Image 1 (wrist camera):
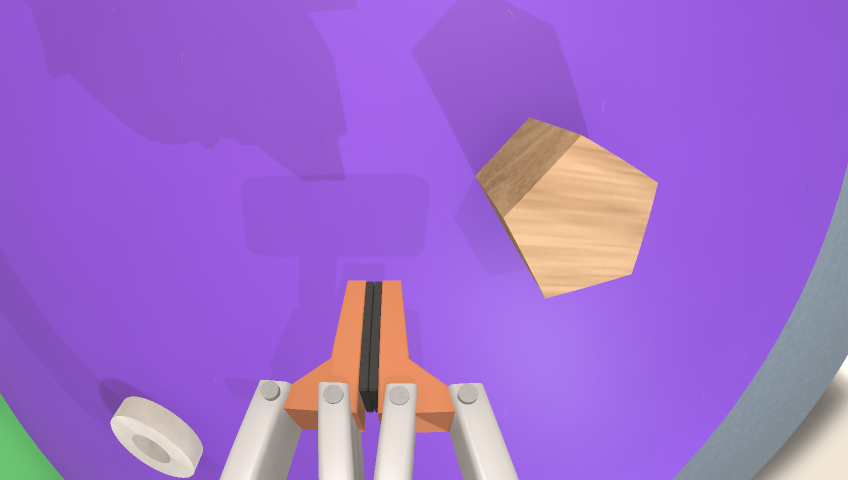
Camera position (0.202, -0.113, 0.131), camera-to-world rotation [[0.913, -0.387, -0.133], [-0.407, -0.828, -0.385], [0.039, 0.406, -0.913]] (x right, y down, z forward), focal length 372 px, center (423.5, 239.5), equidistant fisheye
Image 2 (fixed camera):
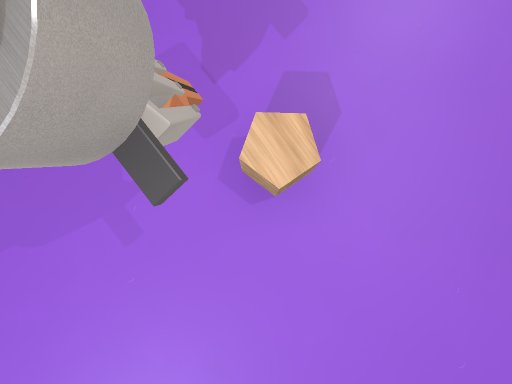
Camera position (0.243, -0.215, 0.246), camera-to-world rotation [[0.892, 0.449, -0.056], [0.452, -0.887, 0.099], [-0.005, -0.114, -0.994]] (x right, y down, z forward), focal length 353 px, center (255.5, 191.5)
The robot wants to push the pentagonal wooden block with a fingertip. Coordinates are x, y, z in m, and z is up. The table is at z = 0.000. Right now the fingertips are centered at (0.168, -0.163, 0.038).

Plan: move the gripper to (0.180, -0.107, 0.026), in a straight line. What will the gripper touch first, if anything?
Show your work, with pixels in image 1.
Path of the gripper's tip: (376, 297) to (331, 100)
Height above the table: 0.038 m to 0.026 m
Nothing is in the way.
Answer: Nothing

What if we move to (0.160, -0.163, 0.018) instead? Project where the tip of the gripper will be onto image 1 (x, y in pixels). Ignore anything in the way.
(361, 274)

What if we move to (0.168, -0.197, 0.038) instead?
(423, 372)

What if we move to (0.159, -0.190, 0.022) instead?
(393, 338)
